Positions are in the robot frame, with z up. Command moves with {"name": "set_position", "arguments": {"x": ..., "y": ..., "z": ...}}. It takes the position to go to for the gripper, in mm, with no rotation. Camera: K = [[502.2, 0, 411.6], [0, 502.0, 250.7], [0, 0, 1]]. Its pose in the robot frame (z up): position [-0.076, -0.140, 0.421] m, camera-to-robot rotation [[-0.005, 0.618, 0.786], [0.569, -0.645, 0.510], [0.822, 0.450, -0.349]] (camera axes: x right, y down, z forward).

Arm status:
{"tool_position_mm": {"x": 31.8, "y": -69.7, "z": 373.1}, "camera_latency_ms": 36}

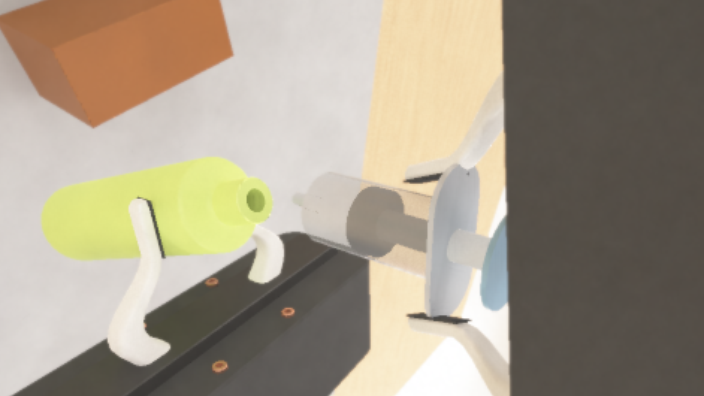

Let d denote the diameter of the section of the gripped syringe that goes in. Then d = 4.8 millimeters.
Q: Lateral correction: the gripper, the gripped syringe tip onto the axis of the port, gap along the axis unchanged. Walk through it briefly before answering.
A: Now at {"x": 31.8, "y": -69.7, "z": 373.1}
Move by {"x": -7.3, "y": -9.5, "z": -0.8}
x: 31.8 - 7.3 = 24.5
y: -69.7 - 9.5 = -79.2
z: 373.1 - 0.8 = 372.3
Answer: {"name": "set_position", "arguments": {"x": 24.5, "y": -79.2, "z": 372.3}}
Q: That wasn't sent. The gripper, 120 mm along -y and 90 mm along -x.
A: {"name": "set_position", "arguments": {"x": -58.2, "y": -189.7, "z": 373.1}}
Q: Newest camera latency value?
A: 36 ms
